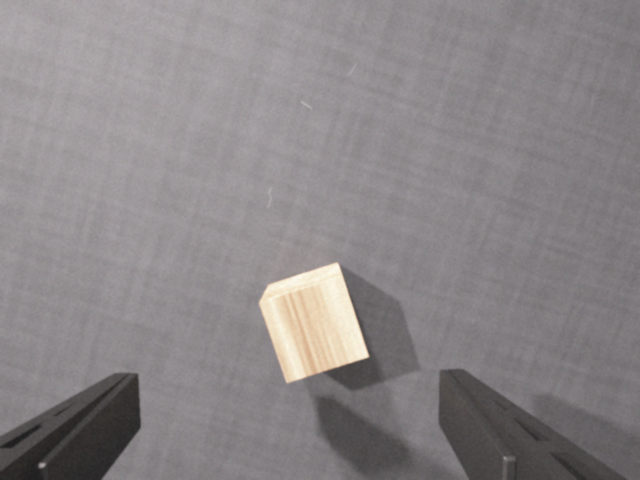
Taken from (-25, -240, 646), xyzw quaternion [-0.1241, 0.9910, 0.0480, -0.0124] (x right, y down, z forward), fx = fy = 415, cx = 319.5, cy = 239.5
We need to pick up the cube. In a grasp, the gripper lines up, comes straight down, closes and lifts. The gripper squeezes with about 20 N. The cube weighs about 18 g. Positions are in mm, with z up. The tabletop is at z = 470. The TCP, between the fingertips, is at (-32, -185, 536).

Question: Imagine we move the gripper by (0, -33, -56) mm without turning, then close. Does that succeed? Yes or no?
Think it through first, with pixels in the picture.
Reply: Open fingertips: (214, 256) and (418, 255)
Their height above the table: 10 mm
Way in: clear.
The fingers overlap it by 21 mm from their tips.
They meet a corner or a slope.
That's too steep for friction to hold.
Answer: No

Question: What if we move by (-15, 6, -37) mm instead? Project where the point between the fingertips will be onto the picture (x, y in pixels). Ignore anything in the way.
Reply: (332, 375)

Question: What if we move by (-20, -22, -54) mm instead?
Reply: (359, 295)

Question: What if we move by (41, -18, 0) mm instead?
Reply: (157, 299)

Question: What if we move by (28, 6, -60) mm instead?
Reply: (230, 328)
